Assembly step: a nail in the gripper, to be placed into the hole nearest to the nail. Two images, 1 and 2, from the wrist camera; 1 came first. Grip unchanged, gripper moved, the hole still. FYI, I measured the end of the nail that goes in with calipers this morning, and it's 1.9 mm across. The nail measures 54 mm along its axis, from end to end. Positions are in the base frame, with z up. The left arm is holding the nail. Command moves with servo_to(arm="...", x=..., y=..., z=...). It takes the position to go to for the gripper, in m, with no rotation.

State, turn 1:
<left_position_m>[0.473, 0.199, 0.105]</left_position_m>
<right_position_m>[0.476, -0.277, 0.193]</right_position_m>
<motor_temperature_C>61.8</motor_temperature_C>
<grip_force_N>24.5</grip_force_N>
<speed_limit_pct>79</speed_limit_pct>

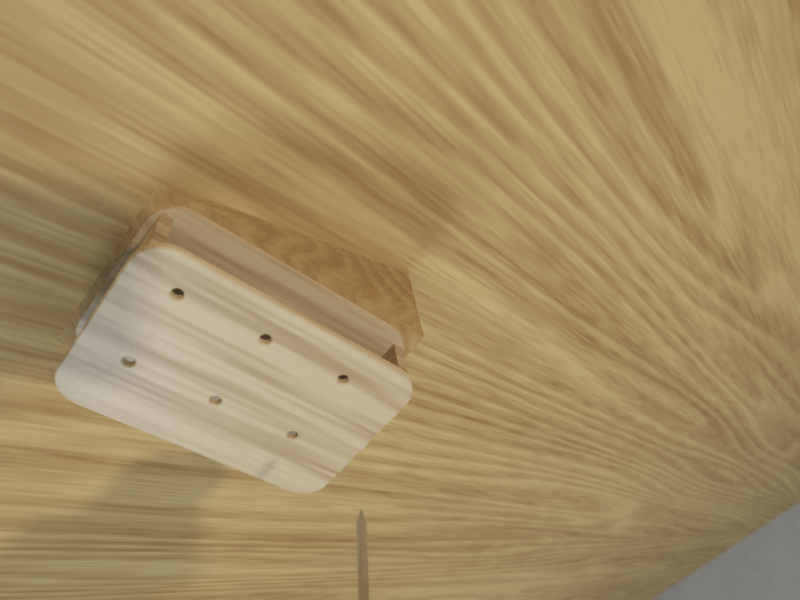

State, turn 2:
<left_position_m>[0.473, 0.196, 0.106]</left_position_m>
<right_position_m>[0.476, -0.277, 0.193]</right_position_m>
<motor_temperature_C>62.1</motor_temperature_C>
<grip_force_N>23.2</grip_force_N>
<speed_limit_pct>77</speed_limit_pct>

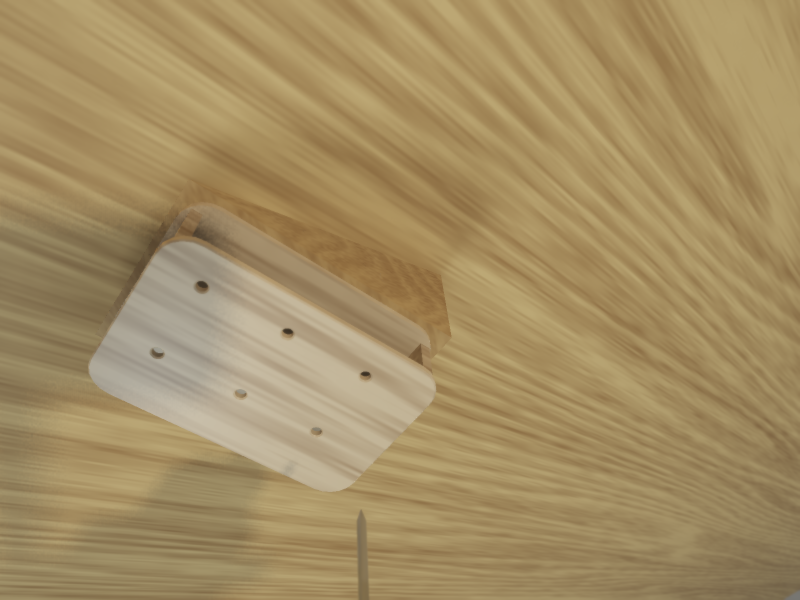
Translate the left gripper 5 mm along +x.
servo_to(arm="left", x=0.478, y=0.196, z=0.106)
